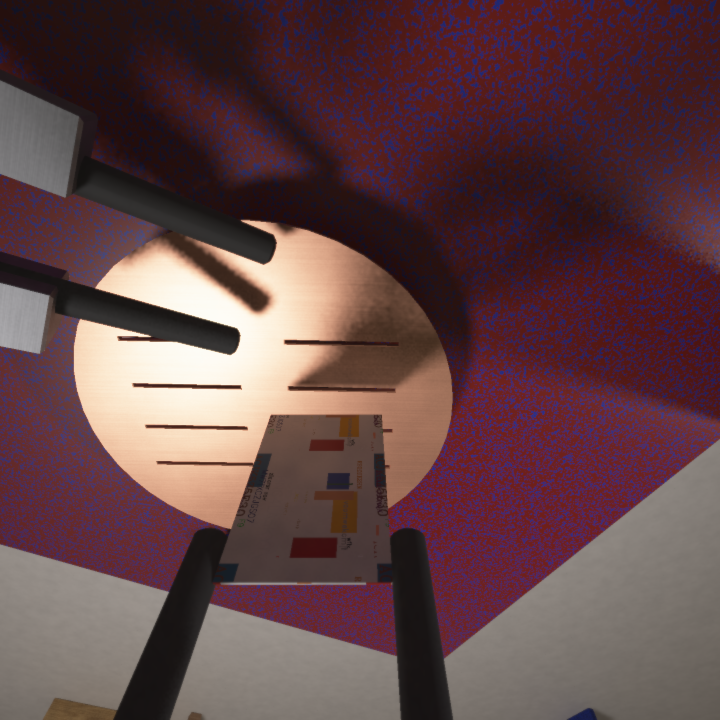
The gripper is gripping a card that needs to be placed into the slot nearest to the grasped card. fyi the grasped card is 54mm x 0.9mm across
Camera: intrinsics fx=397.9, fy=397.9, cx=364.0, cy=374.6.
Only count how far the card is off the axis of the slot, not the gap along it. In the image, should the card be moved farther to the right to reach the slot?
Yes
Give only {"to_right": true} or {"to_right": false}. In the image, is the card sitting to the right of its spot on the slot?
{"to_right": false}
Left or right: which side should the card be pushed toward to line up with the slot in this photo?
right
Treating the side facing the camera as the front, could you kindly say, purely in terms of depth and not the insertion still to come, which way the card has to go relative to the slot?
Toward the front
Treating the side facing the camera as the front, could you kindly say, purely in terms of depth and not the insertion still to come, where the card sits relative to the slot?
Behind it
